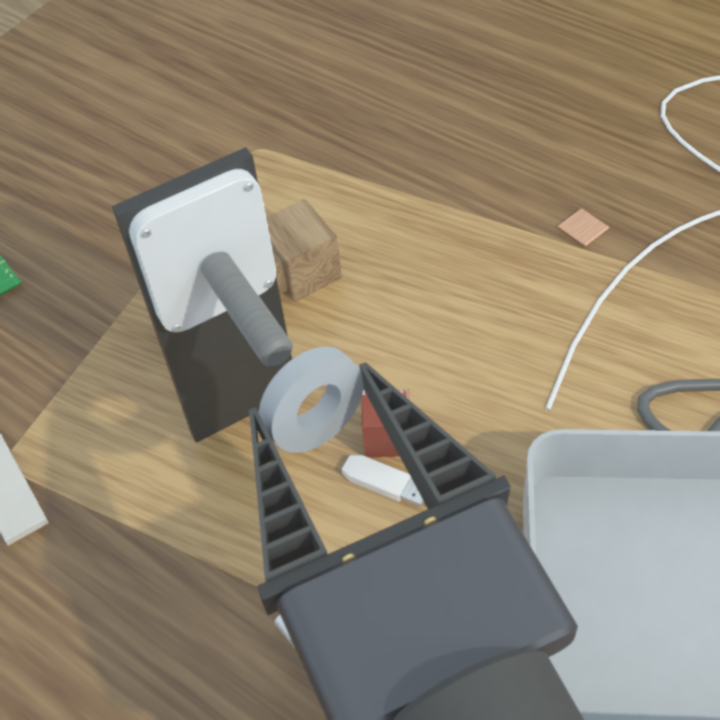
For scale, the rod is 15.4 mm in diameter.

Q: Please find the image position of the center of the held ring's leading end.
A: (305, 393)
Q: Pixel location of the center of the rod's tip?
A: (279, 355)
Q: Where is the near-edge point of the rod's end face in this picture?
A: (274, 349)
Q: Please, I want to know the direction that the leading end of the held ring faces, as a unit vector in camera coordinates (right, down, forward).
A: [-0.60, -0.54, 0.59]
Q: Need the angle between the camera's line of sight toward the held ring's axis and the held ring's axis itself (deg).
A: 53
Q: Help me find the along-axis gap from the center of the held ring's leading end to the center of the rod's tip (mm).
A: 23.4
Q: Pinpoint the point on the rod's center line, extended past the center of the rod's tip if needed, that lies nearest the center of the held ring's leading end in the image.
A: (305, 393)
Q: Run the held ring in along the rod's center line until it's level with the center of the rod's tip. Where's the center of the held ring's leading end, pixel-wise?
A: (279, 355)
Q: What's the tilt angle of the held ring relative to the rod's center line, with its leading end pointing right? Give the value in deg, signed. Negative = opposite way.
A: -9
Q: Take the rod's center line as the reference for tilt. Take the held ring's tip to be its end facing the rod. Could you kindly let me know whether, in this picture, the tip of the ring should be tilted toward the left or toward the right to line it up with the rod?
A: The tip should be tilted toward the right.
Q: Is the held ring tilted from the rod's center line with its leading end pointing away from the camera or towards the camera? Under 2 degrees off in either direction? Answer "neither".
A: Away
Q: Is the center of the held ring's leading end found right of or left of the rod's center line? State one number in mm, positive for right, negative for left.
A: -0.1
